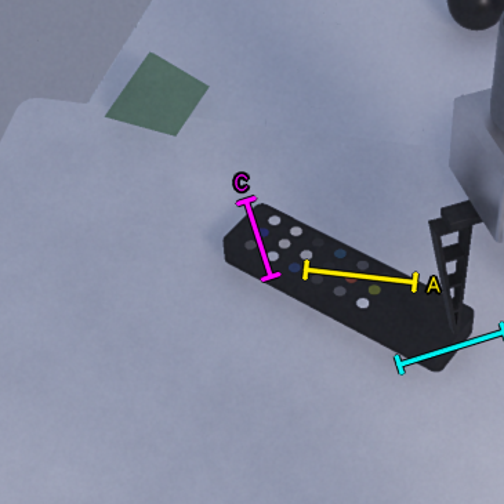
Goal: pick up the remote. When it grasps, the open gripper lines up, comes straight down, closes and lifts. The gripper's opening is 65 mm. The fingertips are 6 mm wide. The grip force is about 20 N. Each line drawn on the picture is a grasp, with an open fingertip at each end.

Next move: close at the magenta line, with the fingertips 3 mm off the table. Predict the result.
A finger hits the remote on the way in.
